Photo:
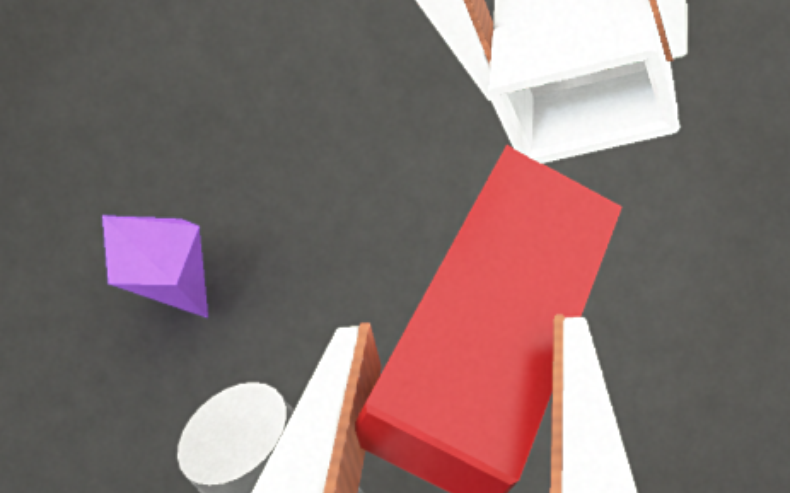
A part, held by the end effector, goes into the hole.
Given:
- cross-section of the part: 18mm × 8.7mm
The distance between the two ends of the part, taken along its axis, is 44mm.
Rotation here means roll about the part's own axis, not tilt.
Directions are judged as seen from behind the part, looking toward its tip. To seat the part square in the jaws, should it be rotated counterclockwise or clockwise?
counterclockwise
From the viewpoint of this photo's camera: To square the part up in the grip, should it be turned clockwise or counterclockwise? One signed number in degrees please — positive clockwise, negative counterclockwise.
-27
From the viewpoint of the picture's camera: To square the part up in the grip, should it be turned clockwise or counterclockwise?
counterclockwise
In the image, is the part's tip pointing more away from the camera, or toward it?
away
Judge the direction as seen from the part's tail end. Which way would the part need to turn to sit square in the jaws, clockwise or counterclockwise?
counterclockwise
